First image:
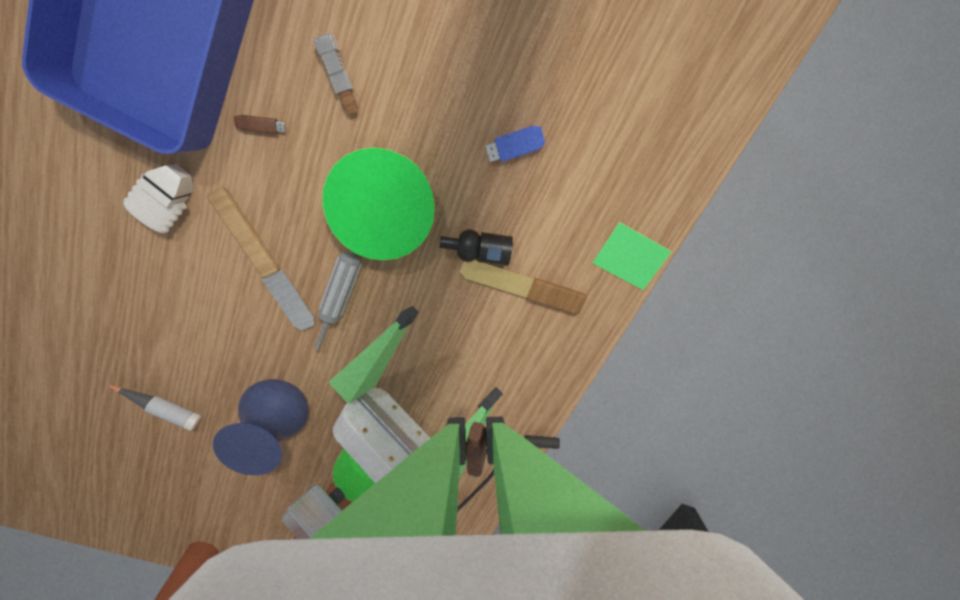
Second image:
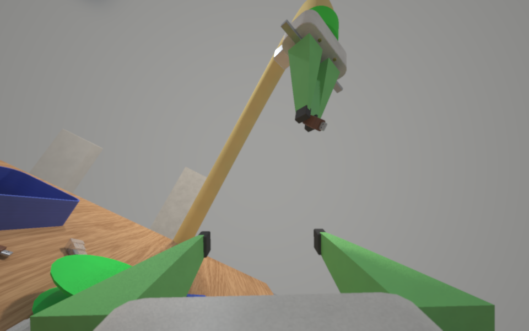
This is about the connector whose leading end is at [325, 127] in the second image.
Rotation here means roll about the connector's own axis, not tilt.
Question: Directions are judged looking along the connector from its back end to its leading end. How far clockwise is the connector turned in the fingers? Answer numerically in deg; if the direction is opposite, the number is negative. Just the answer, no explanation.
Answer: +16

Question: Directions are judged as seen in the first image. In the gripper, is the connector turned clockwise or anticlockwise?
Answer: clockwise

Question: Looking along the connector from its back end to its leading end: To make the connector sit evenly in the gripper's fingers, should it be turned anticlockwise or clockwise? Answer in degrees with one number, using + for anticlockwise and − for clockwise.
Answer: +16

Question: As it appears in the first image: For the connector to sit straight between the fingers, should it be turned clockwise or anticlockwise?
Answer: anticlockwise
